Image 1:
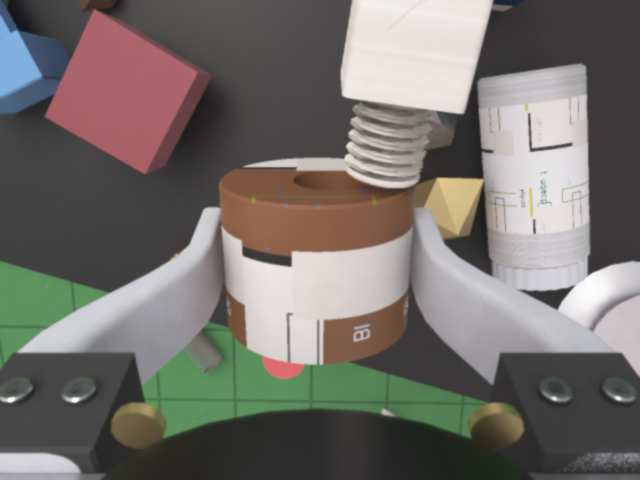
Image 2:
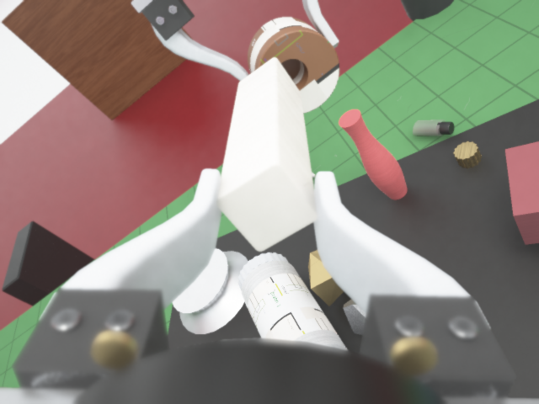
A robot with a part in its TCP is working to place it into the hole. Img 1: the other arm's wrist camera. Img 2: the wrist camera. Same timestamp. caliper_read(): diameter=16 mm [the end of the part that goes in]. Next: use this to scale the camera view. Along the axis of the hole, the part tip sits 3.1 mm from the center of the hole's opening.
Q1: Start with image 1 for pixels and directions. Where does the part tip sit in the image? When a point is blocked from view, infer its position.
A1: [381, 173]

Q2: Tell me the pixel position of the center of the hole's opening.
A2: [332, 179]

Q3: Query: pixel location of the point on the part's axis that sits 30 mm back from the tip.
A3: [413, 16]

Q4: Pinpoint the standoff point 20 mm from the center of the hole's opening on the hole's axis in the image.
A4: [333, 84]

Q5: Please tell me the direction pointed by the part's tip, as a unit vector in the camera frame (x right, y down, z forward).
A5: [-0.13, 0.87, 0.48]

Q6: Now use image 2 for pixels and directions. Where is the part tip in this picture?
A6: [269, 79]

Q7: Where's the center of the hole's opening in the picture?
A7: [291, 76]

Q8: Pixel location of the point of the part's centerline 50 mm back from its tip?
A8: [269, 113]

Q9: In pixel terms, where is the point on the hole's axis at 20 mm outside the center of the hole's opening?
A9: [301, 88]

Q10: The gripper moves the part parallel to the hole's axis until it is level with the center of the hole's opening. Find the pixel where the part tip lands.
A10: [268, 77]

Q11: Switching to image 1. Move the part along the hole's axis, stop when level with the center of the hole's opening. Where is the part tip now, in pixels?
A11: [380, 188]

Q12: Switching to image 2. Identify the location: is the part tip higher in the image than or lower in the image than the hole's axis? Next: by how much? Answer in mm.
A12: lower, 0.1 mm

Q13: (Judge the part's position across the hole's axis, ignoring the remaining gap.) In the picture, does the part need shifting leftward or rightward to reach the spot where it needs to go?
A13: It needs shifting rightward.

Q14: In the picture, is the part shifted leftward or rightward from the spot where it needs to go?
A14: It's shifted leftward.

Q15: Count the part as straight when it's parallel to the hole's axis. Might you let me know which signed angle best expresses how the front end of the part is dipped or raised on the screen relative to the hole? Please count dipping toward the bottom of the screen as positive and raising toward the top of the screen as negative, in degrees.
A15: +1.9°

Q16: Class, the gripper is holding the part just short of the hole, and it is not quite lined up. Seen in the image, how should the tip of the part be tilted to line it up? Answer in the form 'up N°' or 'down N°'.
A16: up 1.9°

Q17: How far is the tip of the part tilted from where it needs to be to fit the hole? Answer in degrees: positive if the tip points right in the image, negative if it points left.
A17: +11.0°

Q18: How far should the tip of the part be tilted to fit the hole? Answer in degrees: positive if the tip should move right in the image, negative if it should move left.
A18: -11.0°
